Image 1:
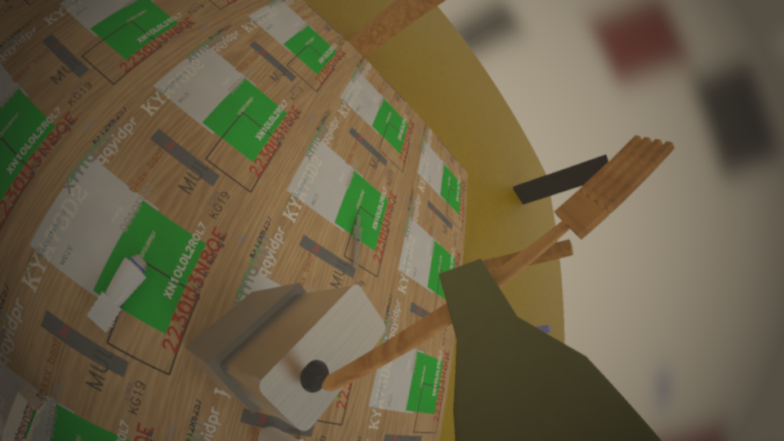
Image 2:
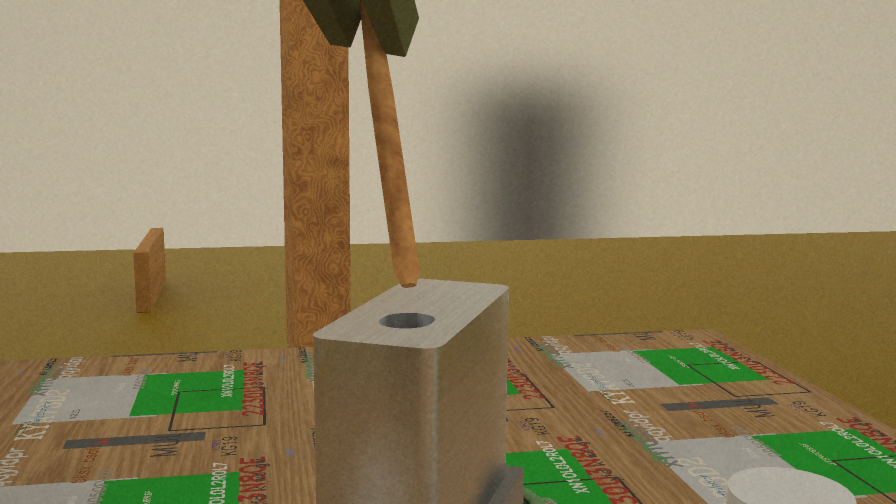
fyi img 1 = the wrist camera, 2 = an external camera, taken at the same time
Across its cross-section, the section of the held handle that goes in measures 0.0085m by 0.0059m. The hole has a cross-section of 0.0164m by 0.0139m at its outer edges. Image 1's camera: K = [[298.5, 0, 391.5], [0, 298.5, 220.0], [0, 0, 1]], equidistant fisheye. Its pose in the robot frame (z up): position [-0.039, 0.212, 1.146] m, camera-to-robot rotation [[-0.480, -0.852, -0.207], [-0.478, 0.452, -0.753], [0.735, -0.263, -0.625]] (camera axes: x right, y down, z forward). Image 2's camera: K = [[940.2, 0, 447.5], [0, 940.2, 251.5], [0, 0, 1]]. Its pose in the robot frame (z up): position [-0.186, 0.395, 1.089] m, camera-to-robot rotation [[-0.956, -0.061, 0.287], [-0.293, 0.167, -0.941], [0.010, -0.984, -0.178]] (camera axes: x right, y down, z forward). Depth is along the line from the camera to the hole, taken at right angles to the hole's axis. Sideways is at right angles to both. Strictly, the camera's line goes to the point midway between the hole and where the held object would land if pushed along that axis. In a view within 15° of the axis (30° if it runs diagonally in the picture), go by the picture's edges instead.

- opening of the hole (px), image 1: (314, 376)
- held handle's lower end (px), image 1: (326, 385)
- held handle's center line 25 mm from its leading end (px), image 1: (363, 365)
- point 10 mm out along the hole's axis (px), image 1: (327, 379)
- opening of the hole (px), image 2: (406, 320)
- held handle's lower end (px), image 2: (408, 285)
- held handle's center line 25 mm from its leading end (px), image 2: (395, 193)
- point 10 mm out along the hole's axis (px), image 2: (407, 282)
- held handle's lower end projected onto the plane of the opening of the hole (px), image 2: (408, 323)
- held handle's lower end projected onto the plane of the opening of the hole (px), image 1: (313, 382)

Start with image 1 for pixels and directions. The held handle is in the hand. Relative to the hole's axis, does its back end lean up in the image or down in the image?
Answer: up

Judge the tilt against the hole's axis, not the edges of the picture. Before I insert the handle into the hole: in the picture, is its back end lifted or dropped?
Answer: Lifted

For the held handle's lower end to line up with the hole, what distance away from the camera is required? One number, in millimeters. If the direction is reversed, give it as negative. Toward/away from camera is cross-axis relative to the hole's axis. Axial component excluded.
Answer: 0.1

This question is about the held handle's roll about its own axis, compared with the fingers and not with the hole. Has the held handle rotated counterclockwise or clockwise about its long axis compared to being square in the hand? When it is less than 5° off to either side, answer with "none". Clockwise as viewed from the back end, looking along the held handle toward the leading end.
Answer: none
